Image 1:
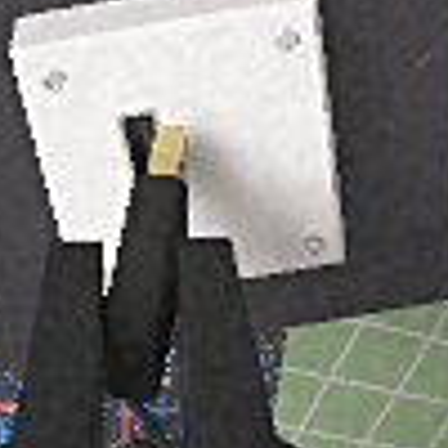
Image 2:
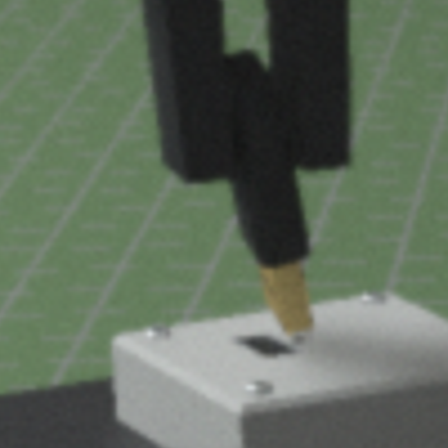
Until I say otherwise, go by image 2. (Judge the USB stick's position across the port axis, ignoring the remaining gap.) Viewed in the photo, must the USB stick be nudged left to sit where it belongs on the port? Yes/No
Yes
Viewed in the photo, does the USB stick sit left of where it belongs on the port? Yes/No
No
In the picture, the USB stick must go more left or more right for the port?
More left
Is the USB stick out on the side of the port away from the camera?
Yes
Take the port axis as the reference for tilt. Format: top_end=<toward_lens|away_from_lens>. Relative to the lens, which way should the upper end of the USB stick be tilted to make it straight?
top_end=away_from_lens
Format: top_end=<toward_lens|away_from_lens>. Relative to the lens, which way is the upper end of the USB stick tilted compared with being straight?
top_end=toward_lens
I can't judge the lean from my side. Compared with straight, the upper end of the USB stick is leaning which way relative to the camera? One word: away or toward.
toward
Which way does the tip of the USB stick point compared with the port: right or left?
Right
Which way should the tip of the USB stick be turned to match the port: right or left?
Left
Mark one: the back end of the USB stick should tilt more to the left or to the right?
right
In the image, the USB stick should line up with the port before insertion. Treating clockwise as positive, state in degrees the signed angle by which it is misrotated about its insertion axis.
+10.3°
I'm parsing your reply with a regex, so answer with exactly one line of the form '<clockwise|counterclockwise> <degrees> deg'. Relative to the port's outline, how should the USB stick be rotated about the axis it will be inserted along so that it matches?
counterclockwise 10.3 deg
